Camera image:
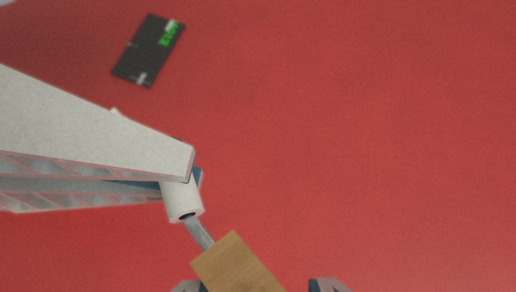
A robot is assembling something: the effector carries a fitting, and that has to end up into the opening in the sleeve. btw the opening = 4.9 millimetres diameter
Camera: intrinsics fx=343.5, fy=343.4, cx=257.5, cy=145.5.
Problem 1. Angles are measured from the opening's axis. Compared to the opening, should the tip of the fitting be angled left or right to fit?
Right.
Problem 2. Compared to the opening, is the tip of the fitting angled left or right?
Left.
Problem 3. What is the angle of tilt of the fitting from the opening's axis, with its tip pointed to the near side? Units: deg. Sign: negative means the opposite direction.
-21
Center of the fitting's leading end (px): (188, 218)
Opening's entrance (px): (187, 216)
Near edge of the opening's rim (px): (186, 213)
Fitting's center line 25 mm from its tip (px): (241, 288)
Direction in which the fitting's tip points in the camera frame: [-0.62, -0.53, 0.58]
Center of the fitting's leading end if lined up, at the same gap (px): (188, 219)
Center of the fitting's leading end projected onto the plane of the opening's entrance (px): (187, 215)
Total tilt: 27°
